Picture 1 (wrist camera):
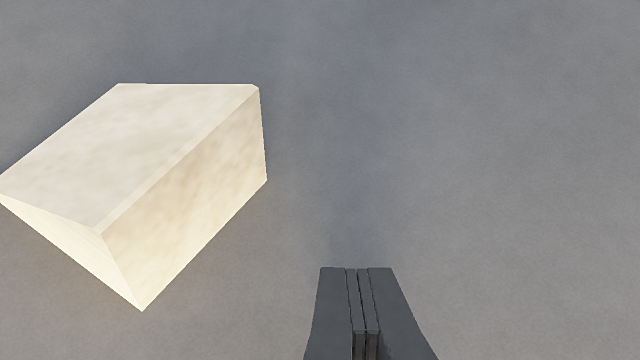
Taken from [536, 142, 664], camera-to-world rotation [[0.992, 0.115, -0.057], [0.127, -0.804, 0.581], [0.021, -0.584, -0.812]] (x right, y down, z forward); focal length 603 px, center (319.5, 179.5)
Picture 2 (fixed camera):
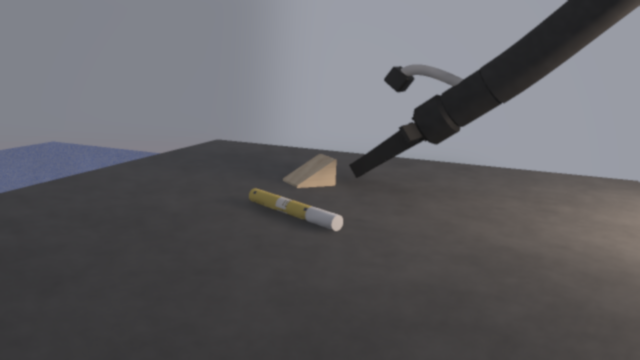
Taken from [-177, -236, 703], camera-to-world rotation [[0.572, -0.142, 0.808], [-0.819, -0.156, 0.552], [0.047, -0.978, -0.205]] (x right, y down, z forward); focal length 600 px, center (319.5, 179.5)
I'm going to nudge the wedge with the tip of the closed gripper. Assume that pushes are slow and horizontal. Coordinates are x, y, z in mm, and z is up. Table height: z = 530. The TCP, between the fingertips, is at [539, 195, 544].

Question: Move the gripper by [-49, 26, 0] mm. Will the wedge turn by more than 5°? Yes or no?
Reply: No

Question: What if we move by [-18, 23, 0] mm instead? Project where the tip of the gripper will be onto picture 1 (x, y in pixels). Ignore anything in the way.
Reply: [289, 211]
